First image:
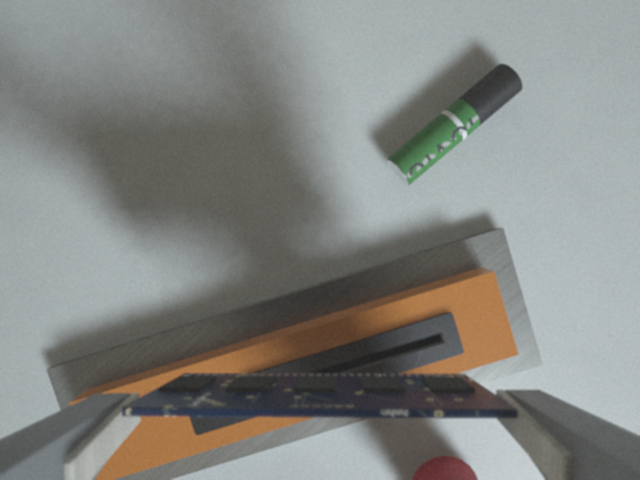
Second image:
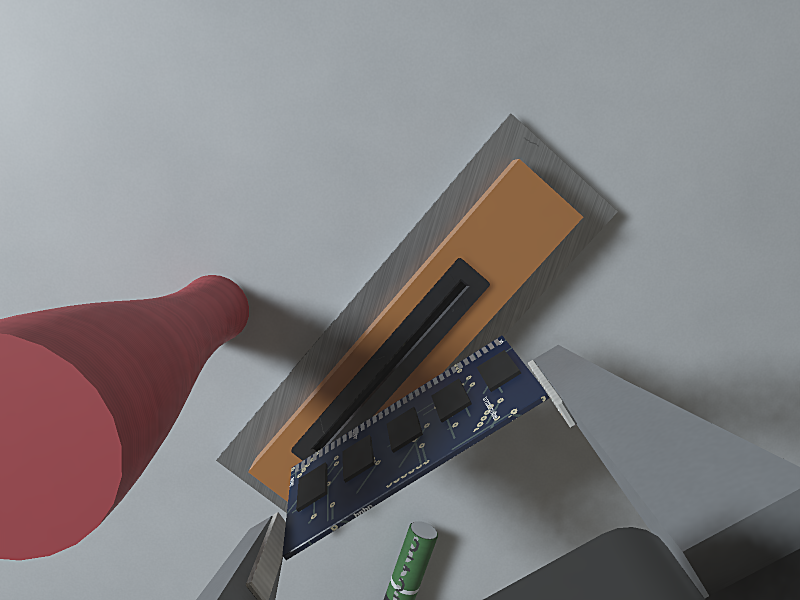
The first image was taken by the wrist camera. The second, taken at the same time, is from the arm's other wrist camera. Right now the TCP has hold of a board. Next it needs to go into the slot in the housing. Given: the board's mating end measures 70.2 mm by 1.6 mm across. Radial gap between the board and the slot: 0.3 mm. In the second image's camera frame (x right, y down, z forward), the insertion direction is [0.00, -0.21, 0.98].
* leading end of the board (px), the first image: (323, 376)
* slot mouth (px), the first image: (323, 374)
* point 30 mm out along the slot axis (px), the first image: (325, 419)
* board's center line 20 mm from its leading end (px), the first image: (320, 393)
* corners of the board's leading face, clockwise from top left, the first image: (190, 372), (458, 373), (459, 380), (190, 379)
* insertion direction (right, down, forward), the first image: [-0.01, -0.06, 1.00]
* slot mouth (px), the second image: (387, 370)
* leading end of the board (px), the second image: (396, 404)
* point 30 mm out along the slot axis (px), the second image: (383, 406)
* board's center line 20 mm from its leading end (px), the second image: (405, 441)
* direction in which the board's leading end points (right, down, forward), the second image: [-0.12, -0.31, 0.94]
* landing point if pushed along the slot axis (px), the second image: (397, 383)
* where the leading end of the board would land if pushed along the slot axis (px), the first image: (322, 356)

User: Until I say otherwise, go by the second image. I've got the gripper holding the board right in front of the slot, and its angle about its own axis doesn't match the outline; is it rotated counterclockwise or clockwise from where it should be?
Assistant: It's rotated 17° clockwise from where it should be.

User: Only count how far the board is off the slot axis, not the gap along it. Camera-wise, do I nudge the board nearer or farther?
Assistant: nearer

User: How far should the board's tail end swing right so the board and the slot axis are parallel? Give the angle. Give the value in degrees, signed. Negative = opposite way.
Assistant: -7

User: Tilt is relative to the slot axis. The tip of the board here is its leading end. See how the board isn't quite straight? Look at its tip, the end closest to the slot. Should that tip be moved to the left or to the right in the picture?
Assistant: Right

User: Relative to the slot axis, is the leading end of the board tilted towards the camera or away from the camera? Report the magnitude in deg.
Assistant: 6° towards

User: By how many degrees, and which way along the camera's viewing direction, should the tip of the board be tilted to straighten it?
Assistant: 6° away from the camera
